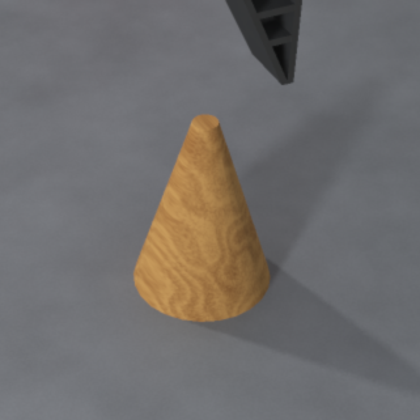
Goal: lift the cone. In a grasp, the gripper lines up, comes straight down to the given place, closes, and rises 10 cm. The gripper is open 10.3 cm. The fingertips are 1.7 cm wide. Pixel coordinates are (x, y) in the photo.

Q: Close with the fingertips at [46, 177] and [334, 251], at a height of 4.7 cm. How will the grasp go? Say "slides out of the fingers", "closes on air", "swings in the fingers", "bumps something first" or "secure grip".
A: closes on air
